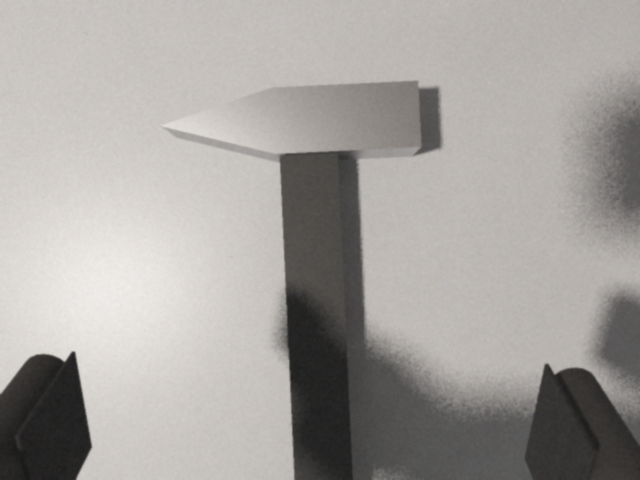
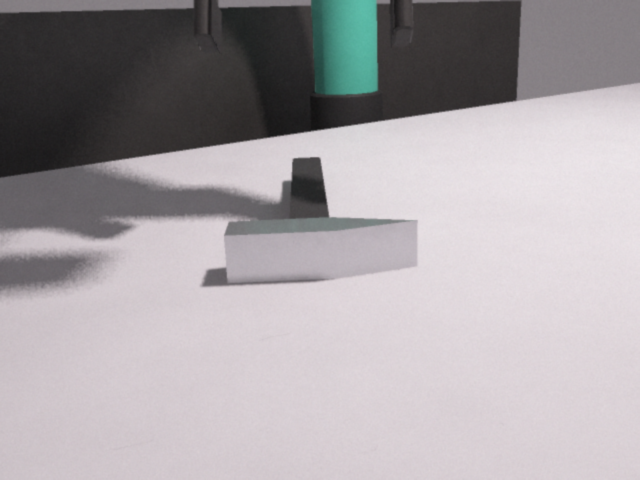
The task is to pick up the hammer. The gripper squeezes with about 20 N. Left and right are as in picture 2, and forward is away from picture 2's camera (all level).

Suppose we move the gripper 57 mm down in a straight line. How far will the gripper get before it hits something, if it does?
All the way
